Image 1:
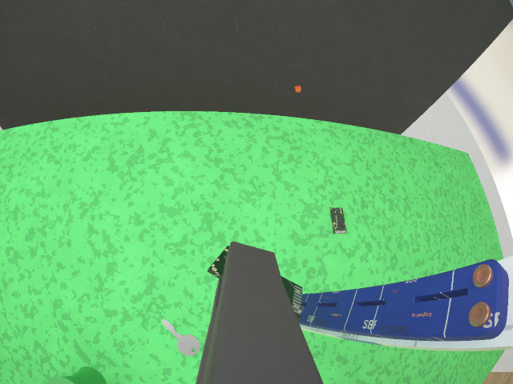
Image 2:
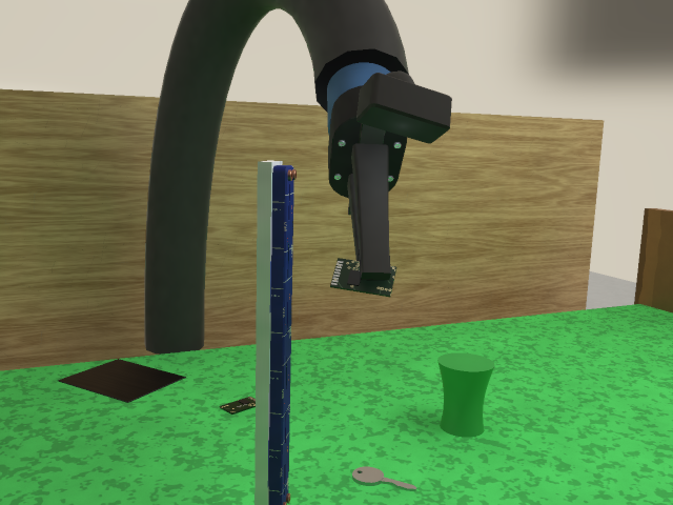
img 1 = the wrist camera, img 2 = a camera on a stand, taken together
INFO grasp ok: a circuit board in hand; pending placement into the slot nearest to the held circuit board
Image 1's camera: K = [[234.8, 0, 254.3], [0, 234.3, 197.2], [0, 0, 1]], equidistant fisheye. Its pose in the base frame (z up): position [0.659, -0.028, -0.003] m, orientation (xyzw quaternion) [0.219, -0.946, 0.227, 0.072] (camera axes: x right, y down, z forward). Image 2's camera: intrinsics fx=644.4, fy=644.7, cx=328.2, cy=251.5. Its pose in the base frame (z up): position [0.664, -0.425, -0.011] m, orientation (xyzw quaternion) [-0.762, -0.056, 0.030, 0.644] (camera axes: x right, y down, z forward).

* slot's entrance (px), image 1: [368, 303]
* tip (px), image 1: [300, 303]
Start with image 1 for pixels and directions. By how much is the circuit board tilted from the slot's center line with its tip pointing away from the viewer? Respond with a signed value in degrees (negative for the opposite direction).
-5
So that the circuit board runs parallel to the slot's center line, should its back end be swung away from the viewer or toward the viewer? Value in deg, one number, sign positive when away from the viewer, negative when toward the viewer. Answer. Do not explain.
-5
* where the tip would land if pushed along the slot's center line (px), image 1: [351, 323]
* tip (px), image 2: [334, 272]
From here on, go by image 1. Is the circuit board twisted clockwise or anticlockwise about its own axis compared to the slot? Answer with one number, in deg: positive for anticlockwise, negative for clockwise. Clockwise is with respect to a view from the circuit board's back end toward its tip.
-44
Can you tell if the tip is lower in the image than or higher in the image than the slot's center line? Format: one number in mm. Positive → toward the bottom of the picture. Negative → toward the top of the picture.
10.7
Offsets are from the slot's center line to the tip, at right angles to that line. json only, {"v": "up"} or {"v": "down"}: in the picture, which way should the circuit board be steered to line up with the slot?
{"v": "up"}
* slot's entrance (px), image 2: [288, 261]
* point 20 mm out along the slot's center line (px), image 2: [321, 263]
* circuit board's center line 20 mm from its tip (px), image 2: [366, 277]
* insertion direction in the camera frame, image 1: [0.88, 0.48, 0.02]
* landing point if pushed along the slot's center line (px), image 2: [291, 269]
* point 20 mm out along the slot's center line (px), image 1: [331, 286]
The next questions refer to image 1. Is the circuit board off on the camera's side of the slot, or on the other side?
the other side
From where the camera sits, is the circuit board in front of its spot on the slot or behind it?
behind
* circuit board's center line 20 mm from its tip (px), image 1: [256, 279]
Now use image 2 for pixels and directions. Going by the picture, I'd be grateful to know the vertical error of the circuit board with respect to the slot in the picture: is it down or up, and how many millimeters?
Down, 5.1 mm
